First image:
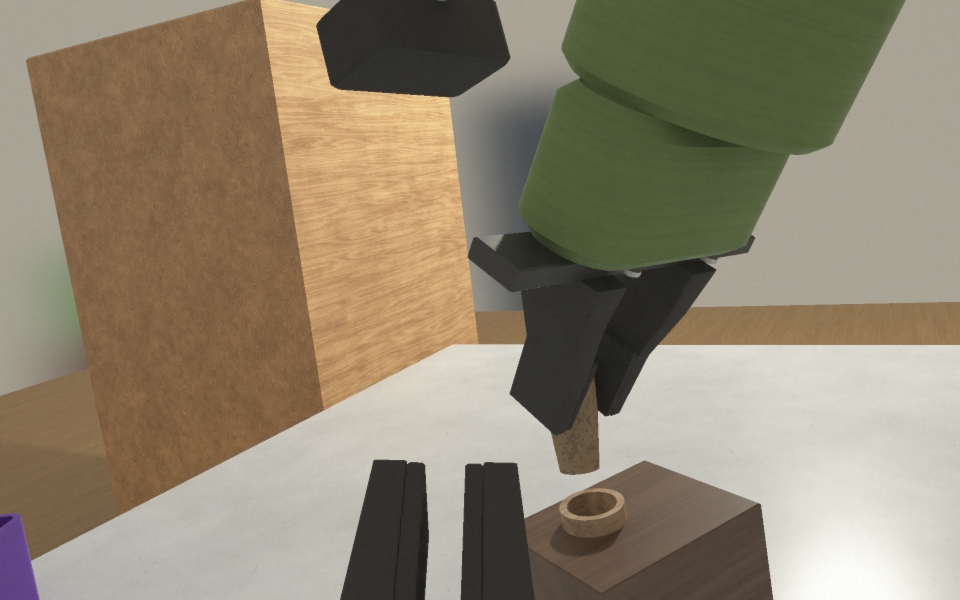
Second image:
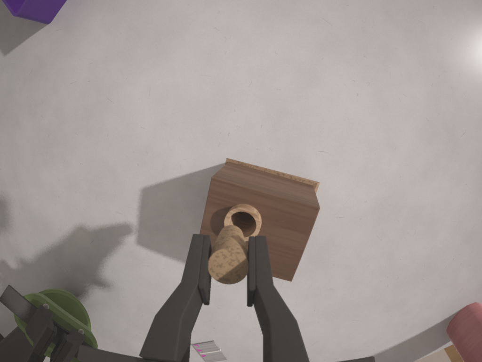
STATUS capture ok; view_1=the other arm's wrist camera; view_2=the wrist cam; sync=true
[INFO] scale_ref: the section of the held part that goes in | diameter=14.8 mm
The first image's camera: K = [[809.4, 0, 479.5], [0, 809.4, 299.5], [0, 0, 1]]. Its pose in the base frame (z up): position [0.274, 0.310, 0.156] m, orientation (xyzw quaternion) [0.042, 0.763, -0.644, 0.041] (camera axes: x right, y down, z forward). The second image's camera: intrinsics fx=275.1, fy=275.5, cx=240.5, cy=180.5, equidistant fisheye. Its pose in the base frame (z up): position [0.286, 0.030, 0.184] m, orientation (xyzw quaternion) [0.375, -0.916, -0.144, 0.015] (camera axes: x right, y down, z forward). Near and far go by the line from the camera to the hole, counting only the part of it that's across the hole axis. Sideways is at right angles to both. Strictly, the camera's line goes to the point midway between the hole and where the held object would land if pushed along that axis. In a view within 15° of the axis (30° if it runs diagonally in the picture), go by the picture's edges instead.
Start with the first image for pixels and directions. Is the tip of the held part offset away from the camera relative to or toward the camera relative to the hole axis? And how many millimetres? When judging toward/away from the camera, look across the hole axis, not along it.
toward, 2.9 mm

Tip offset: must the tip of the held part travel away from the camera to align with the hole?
yes

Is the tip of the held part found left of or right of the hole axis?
left

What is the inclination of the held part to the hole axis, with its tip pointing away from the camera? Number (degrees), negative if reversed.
-10

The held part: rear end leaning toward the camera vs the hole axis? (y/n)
no

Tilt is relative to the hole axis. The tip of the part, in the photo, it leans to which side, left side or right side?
left

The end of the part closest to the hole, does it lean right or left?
It leans left.
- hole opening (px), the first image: (591, 503)
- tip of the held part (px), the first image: (579, 469)
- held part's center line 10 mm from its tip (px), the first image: (575, 435)
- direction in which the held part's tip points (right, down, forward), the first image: [0.14, 0.99, 0.04]
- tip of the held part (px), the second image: (231, 236)
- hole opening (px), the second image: (242, 224)
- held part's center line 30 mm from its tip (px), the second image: (228, 264)
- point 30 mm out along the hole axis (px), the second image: (230, 252)
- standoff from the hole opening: 12.9 mm
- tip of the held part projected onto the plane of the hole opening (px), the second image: (236, 225)
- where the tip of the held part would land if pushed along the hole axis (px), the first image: (586, 509)

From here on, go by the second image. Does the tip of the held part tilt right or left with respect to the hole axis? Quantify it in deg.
left, 7°
